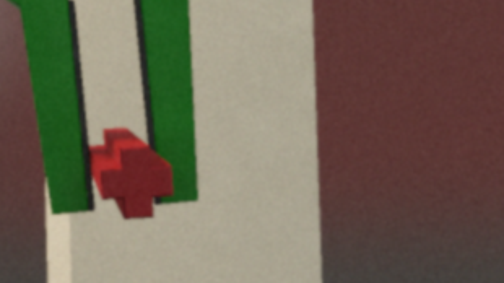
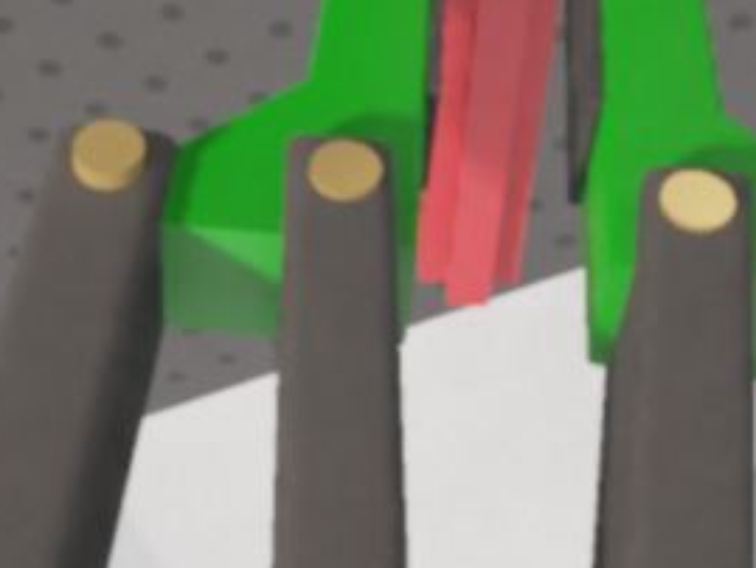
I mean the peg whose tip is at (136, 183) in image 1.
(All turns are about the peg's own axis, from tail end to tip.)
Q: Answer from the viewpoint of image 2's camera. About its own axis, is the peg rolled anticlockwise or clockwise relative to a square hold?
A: Anticlockwise
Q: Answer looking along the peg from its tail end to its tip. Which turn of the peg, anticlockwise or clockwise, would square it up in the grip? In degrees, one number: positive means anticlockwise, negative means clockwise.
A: -2
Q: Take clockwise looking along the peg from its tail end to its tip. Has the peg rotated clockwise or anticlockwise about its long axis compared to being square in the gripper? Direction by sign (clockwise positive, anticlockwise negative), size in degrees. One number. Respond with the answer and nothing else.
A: -2
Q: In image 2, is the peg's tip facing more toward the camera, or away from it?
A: Away
